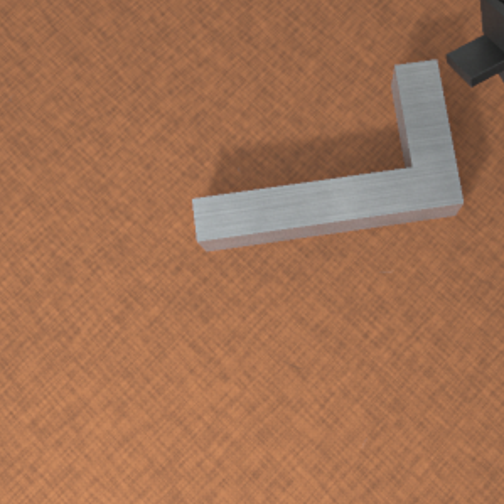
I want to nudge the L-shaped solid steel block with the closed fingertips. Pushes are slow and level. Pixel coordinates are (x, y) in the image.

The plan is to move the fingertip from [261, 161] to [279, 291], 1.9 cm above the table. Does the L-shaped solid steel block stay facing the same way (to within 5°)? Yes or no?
No

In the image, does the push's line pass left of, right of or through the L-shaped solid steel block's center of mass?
Left of it

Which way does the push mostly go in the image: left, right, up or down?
down
